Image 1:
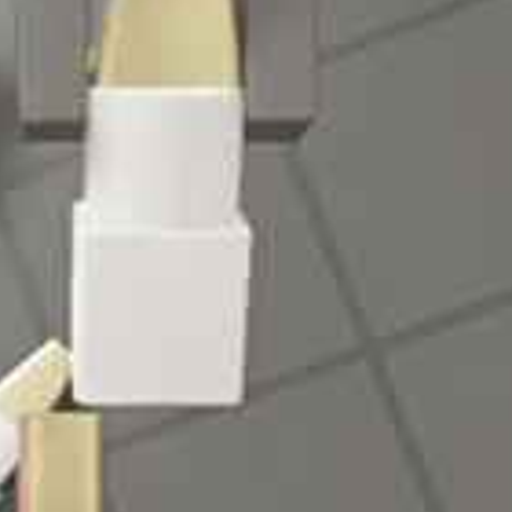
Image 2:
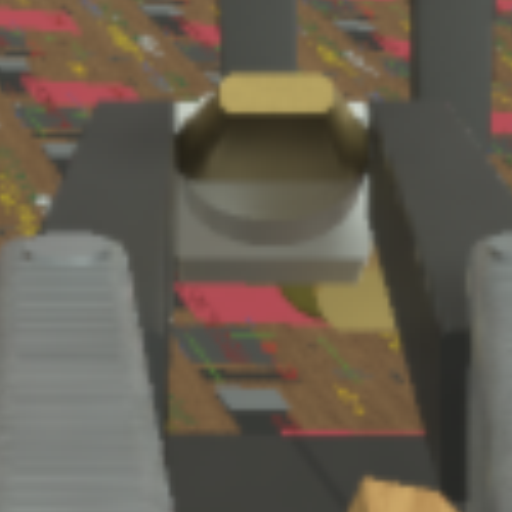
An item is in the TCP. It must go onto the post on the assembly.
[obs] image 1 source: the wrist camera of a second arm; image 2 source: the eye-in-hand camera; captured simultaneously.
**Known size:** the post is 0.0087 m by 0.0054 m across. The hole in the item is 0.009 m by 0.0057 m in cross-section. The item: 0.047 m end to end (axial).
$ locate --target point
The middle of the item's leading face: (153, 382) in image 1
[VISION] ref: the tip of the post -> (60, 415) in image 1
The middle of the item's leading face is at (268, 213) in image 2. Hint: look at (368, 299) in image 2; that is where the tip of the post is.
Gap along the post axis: 3.8 mm

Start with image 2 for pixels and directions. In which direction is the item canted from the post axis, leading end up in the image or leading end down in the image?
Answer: Down

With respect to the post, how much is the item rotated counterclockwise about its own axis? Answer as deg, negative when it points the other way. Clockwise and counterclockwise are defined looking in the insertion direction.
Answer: 0
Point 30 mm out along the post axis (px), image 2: (397, 371)

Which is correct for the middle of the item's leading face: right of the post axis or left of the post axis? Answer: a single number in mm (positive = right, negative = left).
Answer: -8.7

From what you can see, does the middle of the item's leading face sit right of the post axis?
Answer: No
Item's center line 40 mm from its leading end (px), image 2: (274, 116)

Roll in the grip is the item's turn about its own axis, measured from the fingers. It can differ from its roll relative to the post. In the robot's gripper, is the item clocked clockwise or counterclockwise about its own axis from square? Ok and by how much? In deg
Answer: 0°
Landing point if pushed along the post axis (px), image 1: (153, 422)
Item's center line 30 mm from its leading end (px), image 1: (166, 70)
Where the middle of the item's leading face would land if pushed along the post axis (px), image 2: (267, 207)

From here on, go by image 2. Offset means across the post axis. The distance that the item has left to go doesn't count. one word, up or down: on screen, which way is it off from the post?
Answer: up

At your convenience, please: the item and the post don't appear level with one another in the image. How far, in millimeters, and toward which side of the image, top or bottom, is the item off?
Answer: Toward the top, 7.8 mm

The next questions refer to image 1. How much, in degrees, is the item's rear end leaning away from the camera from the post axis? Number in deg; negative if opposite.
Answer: -17

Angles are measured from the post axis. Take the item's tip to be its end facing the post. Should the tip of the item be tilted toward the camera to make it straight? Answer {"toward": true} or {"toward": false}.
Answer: {"toward": true}

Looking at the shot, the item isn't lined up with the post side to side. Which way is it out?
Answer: Right

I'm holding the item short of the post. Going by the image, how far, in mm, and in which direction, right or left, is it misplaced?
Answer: 9.1 mm, right
